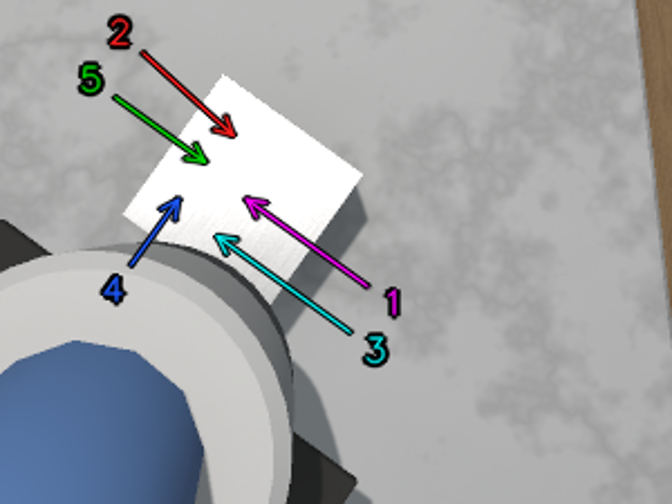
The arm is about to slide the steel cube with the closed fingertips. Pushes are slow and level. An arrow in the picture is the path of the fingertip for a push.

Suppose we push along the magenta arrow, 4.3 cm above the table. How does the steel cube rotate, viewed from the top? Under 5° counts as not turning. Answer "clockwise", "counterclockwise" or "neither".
neither
